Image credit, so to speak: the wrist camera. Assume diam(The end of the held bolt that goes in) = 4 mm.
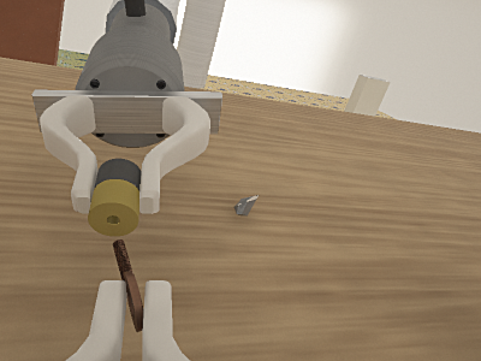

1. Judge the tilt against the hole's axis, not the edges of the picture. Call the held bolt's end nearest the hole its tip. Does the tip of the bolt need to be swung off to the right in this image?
Yes.
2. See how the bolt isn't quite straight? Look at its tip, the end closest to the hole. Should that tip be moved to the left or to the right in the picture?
Right
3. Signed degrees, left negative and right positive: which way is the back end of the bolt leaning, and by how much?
+19°
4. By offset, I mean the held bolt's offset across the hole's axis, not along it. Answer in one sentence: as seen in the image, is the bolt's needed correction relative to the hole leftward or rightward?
Its needed correction is leftward.
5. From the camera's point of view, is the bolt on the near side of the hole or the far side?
The near side.
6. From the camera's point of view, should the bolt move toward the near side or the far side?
Toward the far side.
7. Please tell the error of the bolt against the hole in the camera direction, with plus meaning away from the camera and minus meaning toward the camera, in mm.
-2 mm
